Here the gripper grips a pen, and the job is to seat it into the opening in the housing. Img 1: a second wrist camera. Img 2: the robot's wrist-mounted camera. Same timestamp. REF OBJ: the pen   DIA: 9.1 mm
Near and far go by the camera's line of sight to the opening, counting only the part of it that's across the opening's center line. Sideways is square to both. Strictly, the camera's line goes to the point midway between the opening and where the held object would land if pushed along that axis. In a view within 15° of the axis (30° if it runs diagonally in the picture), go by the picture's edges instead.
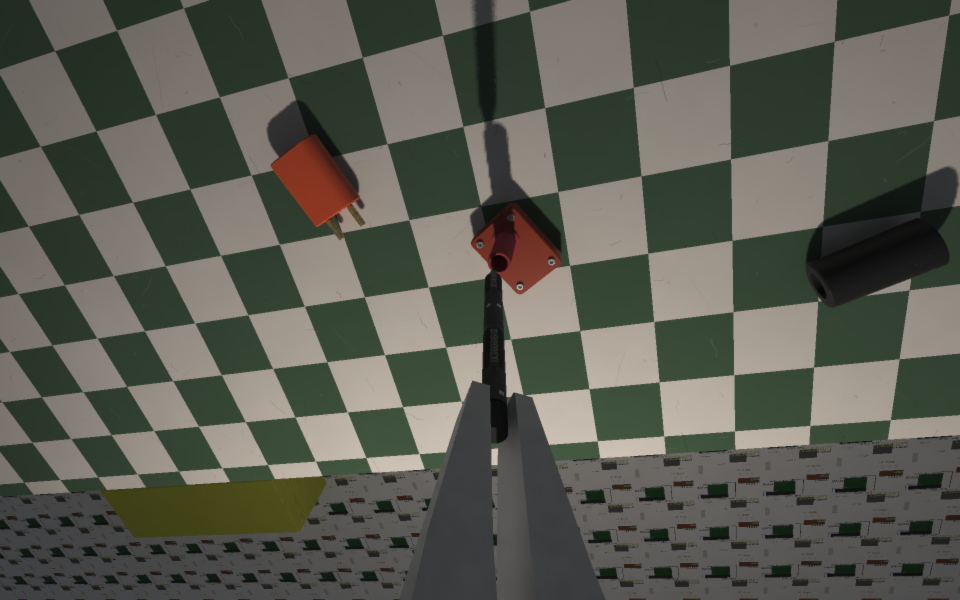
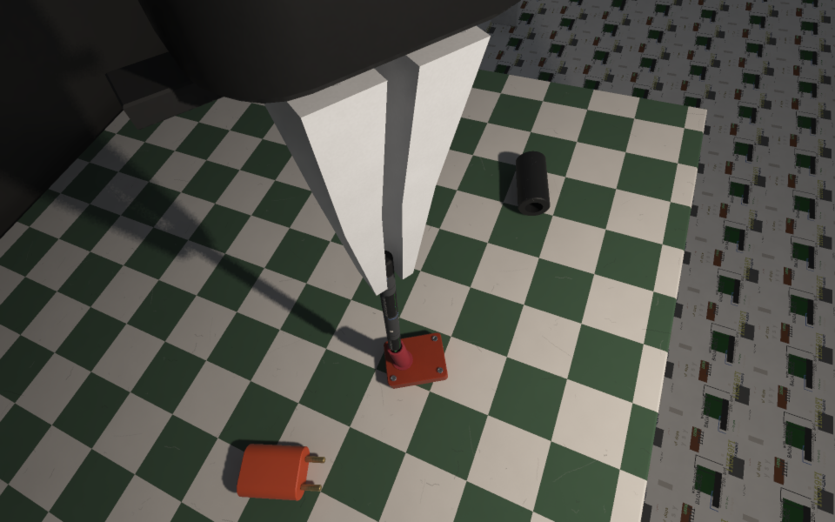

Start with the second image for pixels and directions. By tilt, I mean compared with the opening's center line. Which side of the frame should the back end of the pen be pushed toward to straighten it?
Left
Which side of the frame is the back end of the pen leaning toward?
Right
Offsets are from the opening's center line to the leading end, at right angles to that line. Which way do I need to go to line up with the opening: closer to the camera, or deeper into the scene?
Deeper into the scene.
